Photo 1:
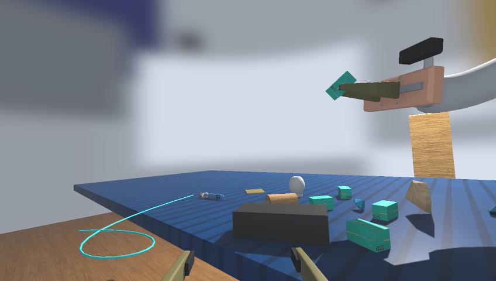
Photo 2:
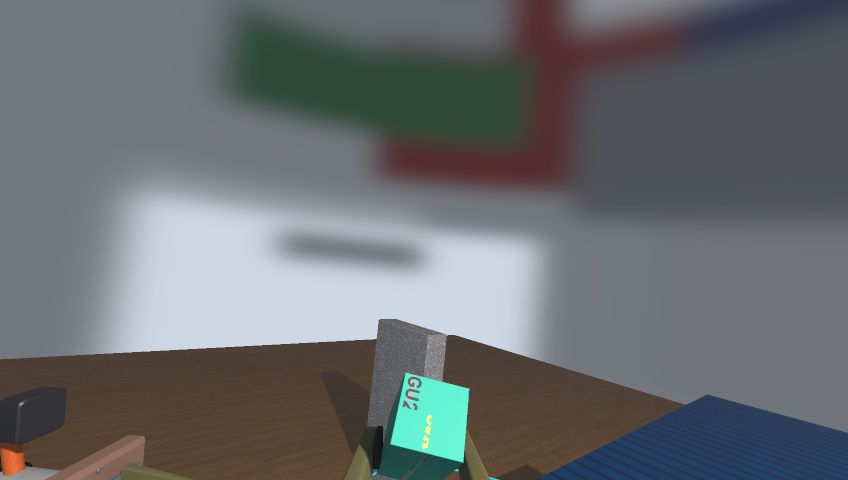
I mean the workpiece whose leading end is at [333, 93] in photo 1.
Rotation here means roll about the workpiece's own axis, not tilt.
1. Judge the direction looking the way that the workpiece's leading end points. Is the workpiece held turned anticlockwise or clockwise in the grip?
clockwise

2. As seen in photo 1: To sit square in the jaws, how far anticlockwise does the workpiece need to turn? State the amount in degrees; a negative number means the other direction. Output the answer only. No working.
-12

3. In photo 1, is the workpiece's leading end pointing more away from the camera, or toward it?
toward

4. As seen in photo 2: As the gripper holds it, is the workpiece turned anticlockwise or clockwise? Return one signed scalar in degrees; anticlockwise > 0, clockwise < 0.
-12

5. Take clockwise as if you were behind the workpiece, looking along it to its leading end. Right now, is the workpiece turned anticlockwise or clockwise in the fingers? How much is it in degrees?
clockwise, 12°
